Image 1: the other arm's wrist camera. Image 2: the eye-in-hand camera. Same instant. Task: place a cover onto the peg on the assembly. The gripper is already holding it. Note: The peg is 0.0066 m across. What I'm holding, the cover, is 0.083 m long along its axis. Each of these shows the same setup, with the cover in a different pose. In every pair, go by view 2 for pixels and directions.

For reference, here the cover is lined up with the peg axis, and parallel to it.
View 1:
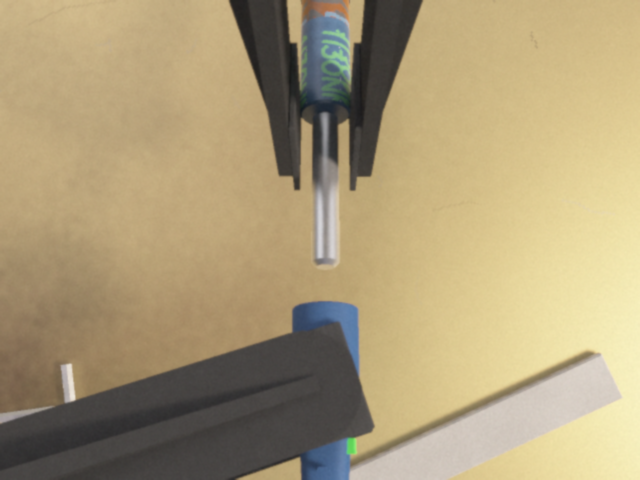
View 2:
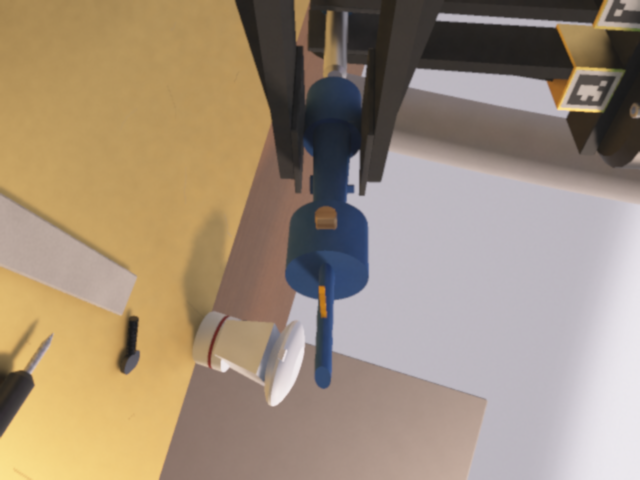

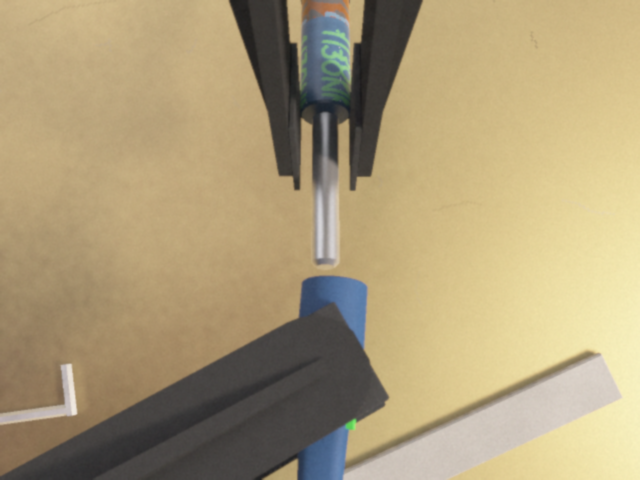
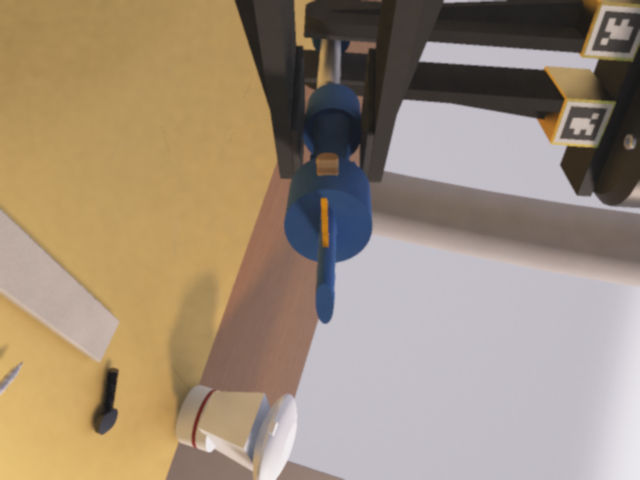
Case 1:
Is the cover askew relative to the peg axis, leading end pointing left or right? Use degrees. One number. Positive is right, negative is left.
0
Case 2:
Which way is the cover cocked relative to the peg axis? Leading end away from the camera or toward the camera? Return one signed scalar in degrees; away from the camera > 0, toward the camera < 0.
4
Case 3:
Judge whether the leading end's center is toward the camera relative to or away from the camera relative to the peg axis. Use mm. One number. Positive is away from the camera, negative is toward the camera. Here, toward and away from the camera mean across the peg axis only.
2
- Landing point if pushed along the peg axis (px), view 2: (333, 101)
